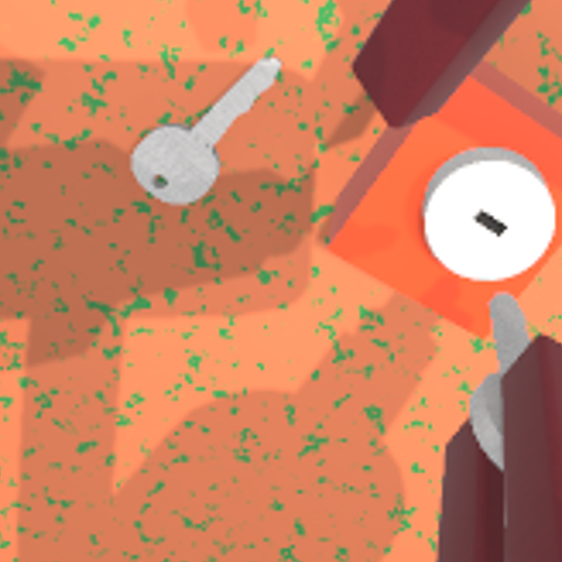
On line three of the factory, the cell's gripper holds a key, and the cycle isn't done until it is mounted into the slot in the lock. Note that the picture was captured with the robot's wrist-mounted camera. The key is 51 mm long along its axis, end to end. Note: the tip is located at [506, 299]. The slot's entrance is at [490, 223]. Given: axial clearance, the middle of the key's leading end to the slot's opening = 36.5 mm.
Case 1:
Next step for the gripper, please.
It's lined up and straight, so push it straight in.
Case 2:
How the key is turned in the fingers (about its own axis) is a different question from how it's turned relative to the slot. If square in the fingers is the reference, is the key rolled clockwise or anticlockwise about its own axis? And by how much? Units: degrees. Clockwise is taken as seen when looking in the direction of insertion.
Can't tell exactly from this view: probably between 11.0 degrees clockwise and 18.0 degrees anticlockwise. A closer look or another angle would help.
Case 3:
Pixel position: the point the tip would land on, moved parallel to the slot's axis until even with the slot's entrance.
[489, 221]
